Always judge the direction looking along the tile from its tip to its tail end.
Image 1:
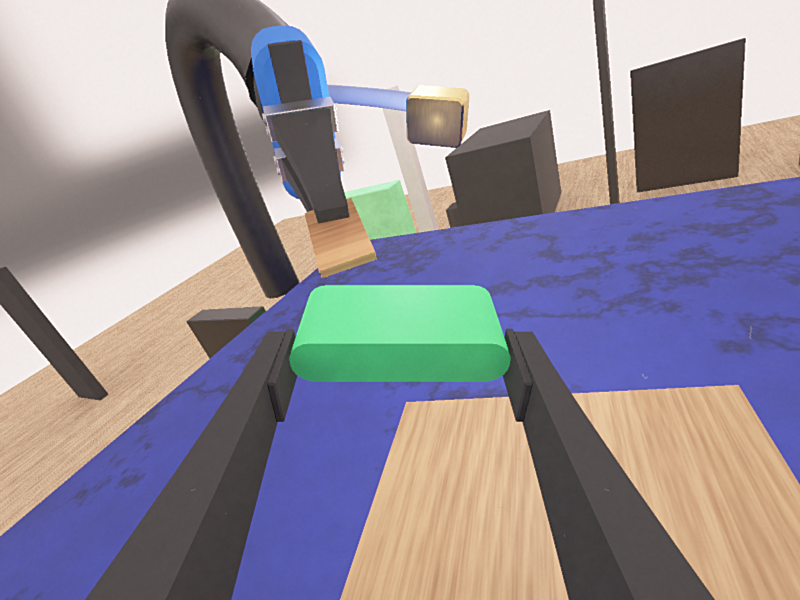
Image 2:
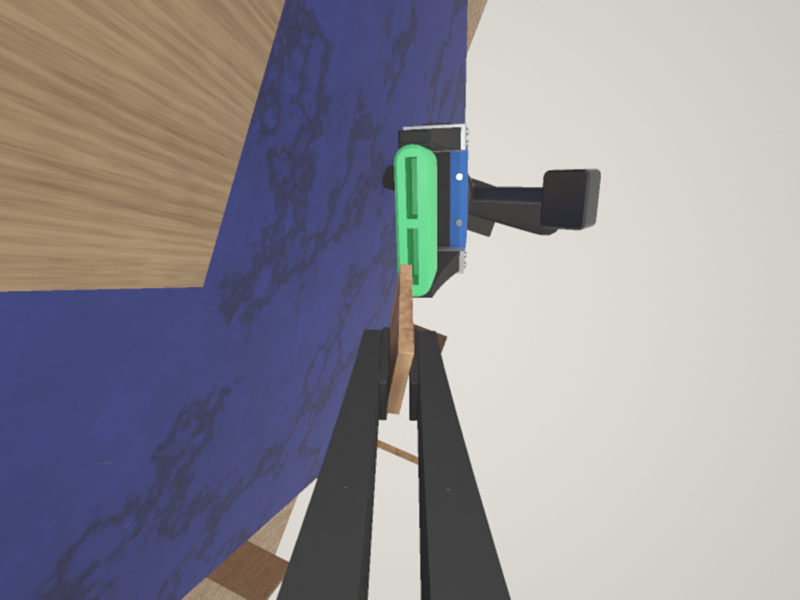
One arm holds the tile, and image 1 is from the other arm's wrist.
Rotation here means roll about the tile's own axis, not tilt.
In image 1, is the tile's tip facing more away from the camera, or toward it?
toward

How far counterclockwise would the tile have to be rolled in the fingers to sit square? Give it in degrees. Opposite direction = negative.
-8
